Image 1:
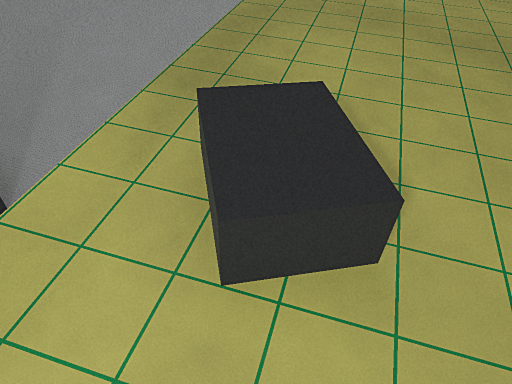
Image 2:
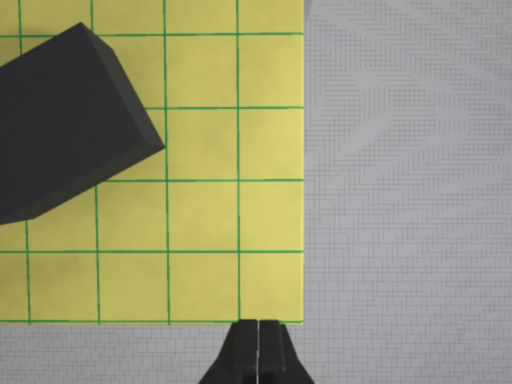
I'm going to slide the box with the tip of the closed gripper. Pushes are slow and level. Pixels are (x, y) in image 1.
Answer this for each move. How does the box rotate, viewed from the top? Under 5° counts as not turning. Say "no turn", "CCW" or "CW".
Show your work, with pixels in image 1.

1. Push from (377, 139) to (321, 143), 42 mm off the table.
Center of mass: (279, 168)
Looking along the push, its line passes 1 mm left of the center of mass.
That leaves almost no lever to turn it.
Answer: no turn
